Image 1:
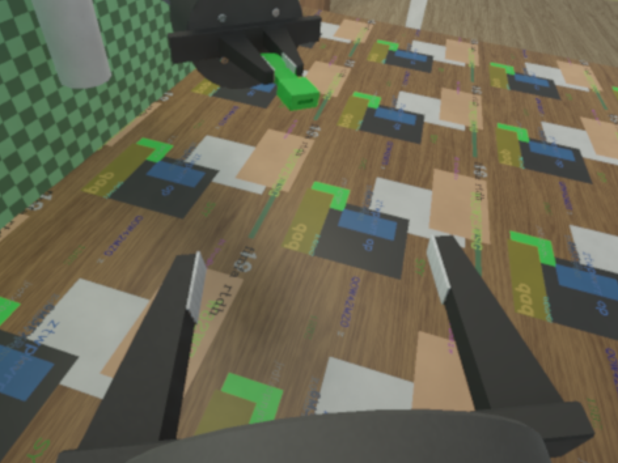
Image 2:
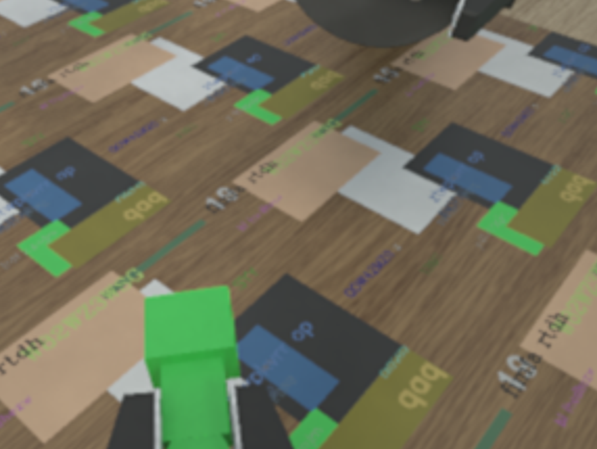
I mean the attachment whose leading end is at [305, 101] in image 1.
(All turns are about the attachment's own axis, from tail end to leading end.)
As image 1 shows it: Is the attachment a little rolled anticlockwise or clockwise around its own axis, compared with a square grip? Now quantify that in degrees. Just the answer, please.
6° clockwise

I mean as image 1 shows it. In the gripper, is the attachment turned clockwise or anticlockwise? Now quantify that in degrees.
6° clockwise
